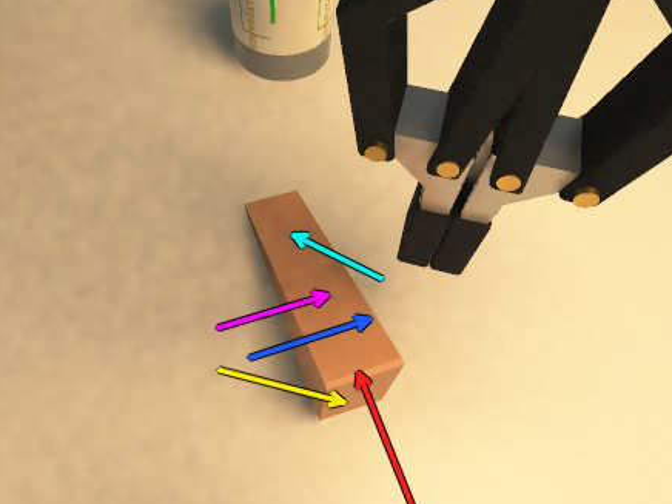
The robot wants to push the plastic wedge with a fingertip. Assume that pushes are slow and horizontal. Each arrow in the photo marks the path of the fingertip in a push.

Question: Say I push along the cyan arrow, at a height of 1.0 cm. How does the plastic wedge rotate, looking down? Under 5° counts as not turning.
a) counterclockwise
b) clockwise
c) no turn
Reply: a
